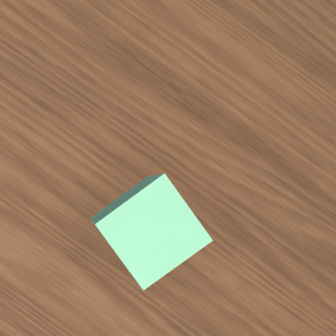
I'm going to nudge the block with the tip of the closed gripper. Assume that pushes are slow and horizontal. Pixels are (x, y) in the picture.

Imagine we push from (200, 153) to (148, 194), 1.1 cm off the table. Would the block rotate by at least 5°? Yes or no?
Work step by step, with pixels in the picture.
In the picture, it goes mostly left.
The center of mass is at (145, 228). Projected to the push's height, it's at (140, 226).
The push's line passes above the center of mass.
Pushing left, above the center of mass, turns it counterclockwise.
Answer: Yes
